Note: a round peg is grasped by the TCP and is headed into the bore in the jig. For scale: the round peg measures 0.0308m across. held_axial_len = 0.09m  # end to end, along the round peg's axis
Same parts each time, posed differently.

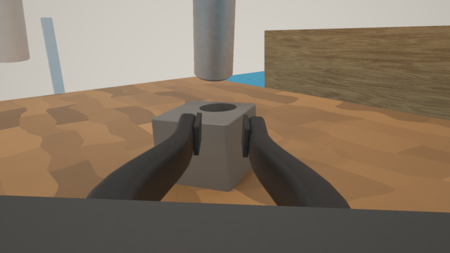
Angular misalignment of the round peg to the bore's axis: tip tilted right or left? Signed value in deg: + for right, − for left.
-3.2
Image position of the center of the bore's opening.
(218, 107)
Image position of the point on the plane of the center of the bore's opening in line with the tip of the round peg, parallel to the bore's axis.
(214, 107)

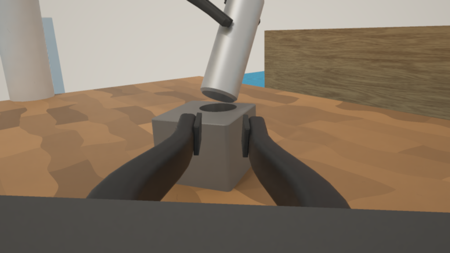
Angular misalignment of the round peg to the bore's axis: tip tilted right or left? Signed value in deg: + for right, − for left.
-18.2
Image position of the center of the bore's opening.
(218, 107)
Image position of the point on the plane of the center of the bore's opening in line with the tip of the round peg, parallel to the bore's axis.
(218, 109)

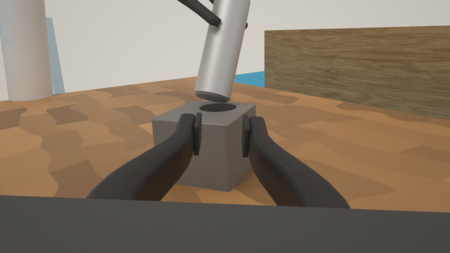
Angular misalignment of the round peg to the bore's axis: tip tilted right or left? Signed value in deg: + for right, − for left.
-14.6
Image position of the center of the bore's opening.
(218, 107)
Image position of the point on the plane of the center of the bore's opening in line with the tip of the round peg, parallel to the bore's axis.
(211, 106)

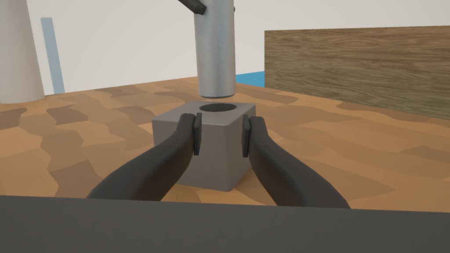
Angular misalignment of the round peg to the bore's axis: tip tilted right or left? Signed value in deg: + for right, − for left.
0.0
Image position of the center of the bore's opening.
(218, 107)
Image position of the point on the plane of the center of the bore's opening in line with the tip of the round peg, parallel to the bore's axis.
(218, 107)

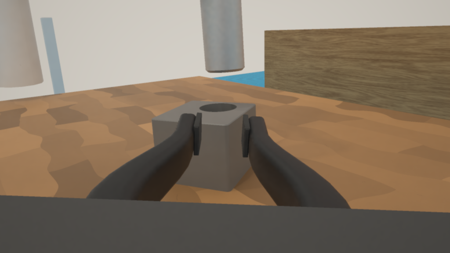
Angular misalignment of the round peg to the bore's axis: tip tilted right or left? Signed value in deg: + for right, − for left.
+1.7
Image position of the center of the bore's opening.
(218, 107)
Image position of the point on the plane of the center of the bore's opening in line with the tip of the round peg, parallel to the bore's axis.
(226, 108)

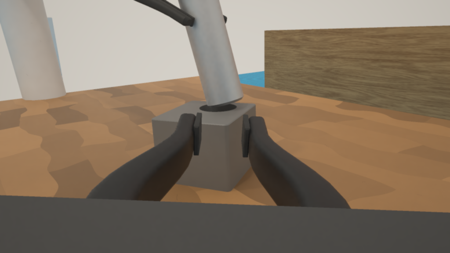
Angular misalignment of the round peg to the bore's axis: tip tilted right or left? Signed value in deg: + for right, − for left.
+12.8
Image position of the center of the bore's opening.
(218, 107)
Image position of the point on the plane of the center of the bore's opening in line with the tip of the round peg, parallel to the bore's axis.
(226, 107)

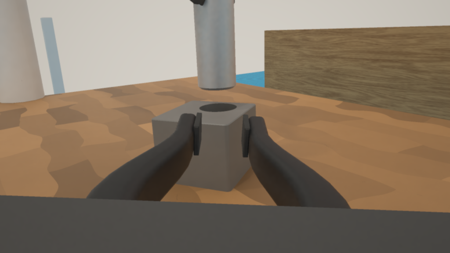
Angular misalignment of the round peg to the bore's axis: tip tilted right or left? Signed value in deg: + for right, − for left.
0.0
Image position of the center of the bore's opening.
(218, 107)
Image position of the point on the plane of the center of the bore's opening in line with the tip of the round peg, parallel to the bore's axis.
(218, 107)
